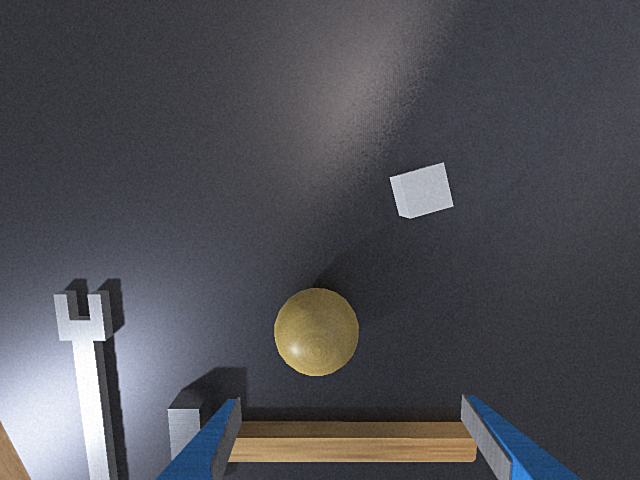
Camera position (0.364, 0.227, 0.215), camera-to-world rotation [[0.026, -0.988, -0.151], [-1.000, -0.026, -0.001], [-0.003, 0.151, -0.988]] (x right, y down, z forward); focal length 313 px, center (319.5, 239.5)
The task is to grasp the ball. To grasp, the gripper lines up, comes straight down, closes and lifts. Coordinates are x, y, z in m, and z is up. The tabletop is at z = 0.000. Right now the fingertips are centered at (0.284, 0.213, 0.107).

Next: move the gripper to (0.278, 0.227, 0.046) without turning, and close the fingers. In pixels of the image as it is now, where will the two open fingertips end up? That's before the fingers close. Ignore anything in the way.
(243, 344) and (387, 342)

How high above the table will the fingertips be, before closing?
0.046 m

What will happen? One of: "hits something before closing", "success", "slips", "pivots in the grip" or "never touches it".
slips

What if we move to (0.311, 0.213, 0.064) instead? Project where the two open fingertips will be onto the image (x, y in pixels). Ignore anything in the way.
(262, 301) and (427, 298)

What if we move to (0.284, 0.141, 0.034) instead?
(388, 329) and (525, 327)

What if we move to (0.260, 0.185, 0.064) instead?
(316, 395) and (474, 393)

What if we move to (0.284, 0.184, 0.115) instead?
(318, 425) and (553, 422)

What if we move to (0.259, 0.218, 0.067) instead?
(252, 400) and (413, 397)

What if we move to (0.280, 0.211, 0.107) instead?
(247, 420) and (465, 417)
